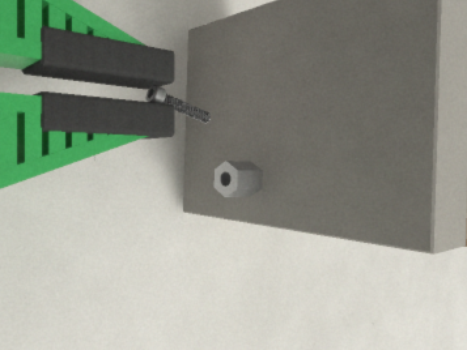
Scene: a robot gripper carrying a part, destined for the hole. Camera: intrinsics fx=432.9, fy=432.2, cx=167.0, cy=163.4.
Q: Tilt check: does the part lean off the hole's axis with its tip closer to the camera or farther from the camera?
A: closer
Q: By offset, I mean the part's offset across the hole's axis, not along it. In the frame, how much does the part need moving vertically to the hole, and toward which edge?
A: 15.8 mm, toward the bottom edge
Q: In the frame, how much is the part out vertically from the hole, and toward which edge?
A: 15.8 mm, toward the top edge
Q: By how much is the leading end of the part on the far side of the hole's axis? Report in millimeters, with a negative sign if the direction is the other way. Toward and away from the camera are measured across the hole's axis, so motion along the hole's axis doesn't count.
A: -2.9
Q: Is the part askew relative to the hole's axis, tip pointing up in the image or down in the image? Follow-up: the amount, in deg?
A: 14° down
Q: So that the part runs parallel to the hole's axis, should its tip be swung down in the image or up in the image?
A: up
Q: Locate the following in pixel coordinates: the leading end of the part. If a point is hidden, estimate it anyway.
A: [207, 118]
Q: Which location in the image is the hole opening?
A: [225, 179]
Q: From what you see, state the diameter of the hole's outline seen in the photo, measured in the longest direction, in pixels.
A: 15
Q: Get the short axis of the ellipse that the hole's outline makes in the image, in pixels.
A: 11
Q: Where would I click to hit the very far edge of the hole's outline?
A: [220, 178]
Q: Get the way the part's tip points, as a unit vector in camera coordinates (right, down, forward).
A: [0.80, 0.27, 0.53]
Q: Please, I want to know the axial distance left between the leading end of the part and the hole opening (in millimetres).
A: 10.9
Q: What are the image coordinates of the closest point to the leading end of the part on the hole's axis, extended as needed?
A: [195, 179]
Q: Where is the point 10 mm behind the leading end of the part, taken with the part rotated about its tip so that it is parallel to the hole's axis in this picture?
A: [176, 114]
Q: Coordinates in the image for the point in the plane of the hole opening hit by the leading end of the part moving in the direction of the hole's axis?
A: [236, 121]
